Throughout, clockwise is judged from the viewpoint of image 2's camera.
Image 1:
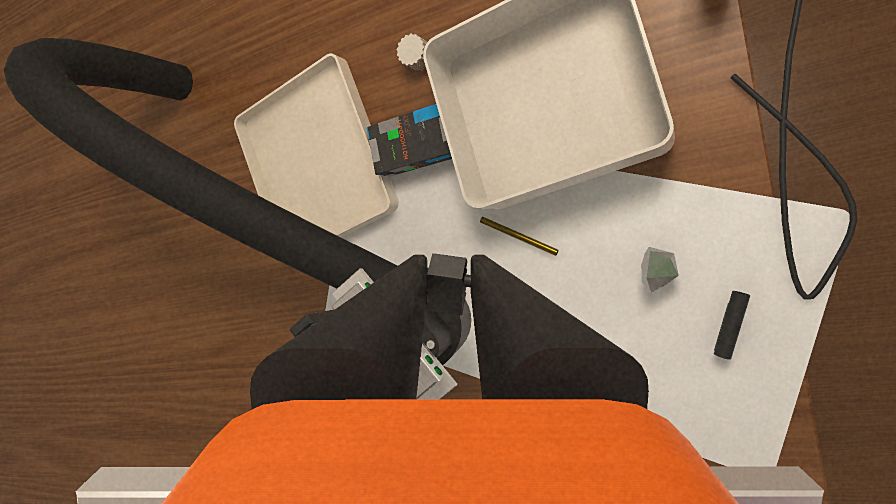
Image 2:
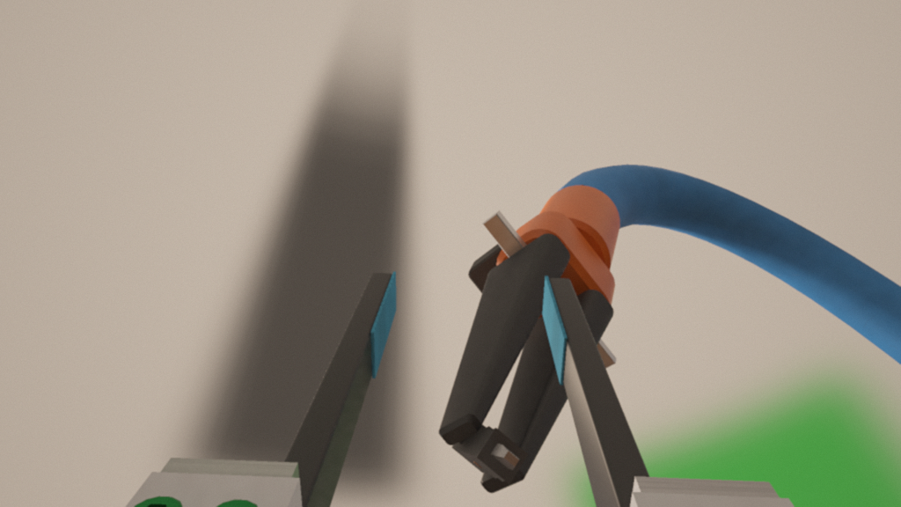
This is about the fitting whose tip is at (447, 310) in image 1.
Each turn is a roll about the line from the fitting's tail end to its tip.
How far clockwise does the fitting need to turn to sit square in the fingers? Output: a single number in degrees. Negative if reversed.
+10
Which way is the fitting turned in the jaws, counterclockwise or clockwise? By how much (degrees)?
10 degrees counterclockwise
